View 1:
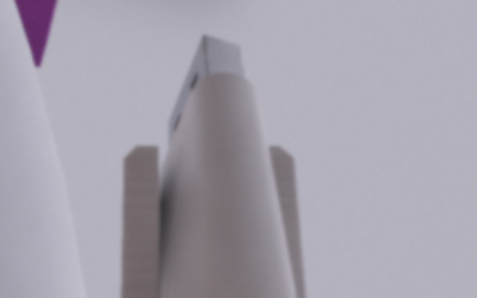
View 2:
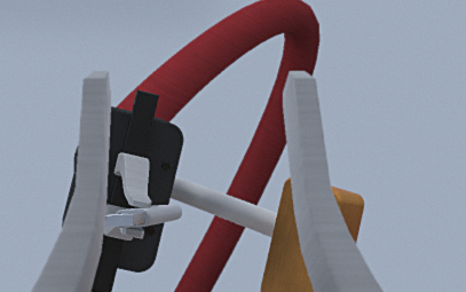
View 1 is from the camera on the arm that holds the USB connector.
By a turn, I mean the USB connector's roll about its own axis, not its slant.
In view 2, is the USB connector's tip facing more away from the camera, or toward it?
Toward
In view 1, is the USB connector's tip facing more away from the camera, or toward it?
Away
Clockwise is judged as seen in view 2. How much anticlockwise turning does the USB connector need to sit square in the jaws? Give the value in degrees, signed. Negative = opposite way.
-19
